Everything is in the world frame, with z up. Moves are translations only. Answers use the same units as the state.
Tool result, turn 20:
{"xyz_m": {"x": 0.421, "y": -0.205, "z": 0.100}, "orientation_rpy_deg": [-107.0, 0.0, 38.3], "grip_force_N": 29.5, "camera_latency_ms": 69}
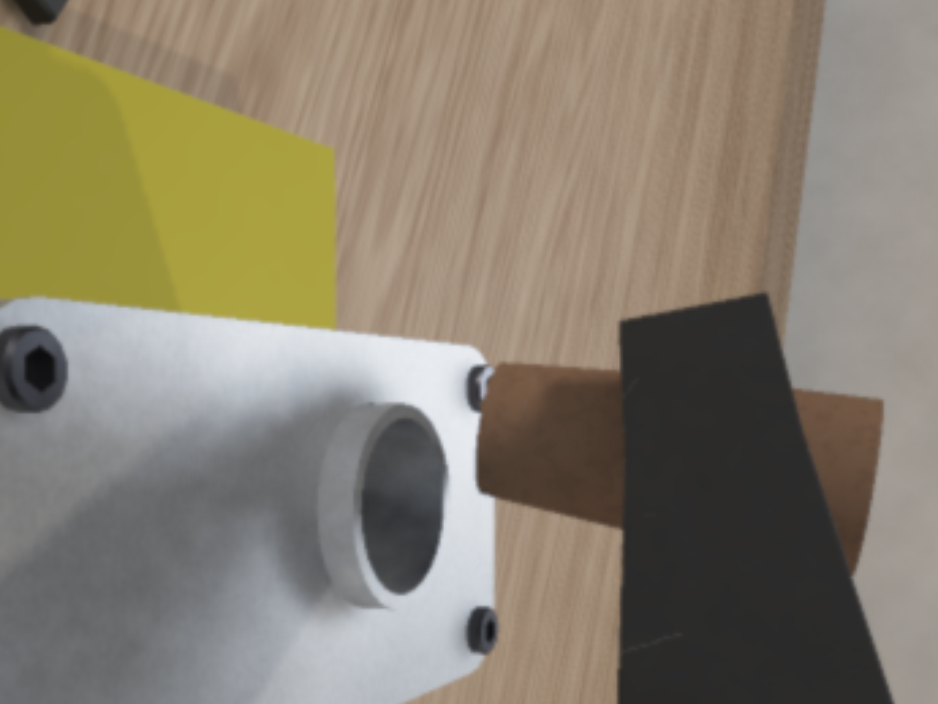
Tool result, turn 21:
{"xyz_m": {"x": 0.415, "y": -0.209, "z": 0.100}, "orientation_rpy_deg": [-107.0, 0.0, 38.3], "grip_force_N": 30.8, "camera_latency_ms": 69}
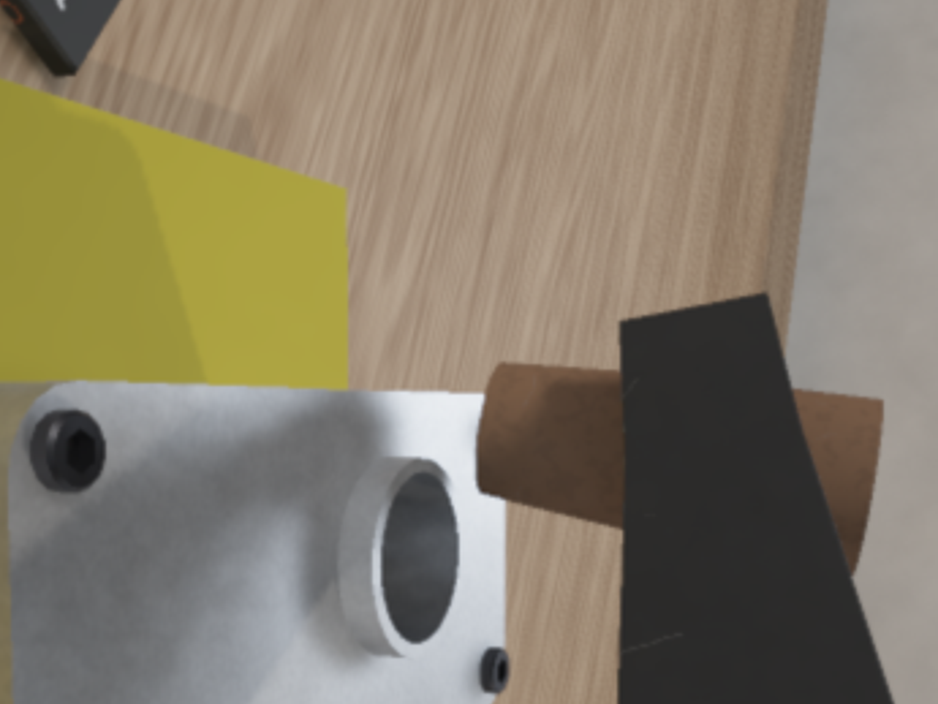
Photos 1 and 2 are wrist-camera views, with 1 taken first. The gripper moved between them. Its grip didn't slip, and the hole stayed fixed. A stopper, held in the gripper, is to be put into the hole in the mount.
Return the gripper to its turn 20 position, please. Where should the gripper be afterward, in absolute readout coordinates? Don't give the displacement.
{"x": 0.421, "y": -0.205, "z": 0.100}
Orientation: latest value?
[-107.0, 0.0, 38.3]
